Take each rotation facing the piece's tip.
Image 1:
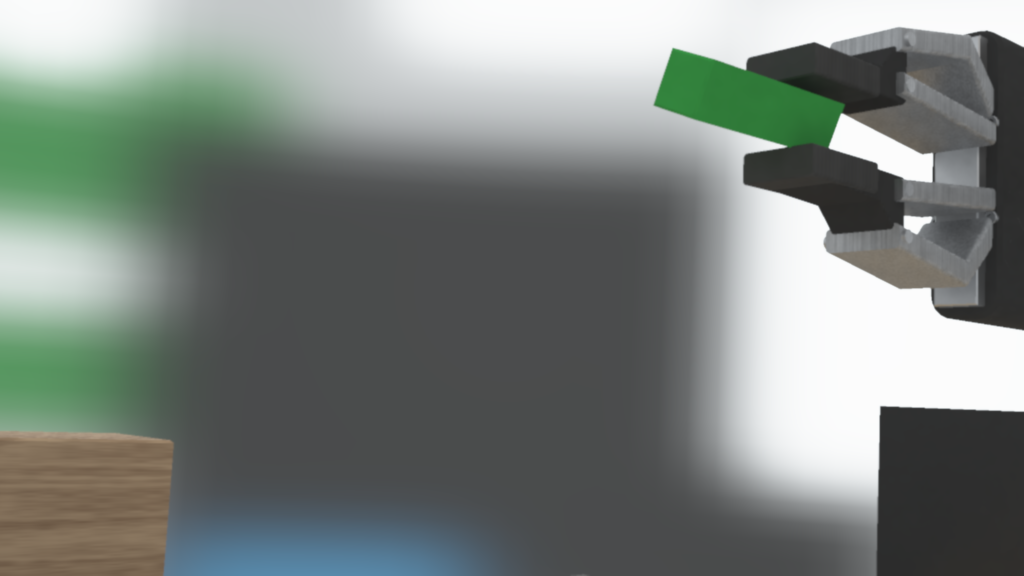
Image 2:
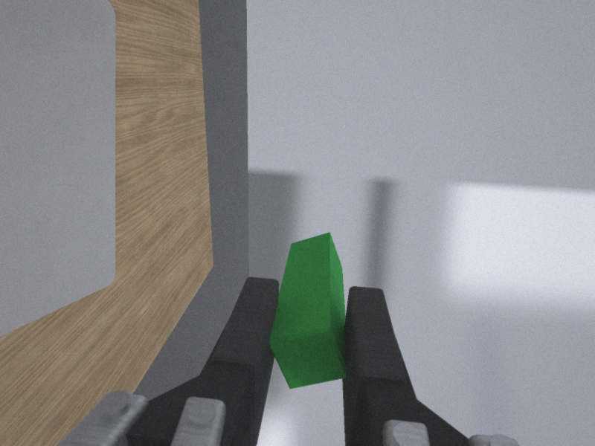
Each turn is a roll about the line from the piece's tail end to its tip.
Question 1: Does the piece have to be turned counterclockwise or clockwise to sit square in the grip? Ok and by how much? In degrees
counterclockwise, 22.7°
